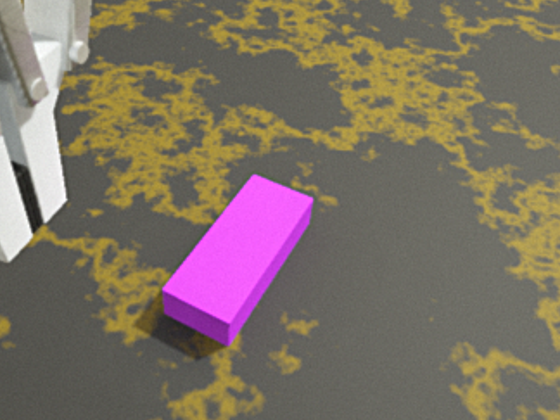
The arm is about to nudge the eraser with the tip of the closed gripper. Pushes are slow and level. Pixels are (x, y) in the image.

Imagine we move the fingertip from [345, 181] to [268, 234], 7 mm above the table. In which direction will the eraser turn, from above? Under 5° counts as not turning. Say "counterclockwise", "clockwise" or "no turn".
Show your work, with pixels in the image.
In the image, it goes mostly left.
The center of mass is at [242, 253].
The push's line passes through the center of mass.
Pushing left, through the center of mass, slides it with almost no turn.
Answer: no turn
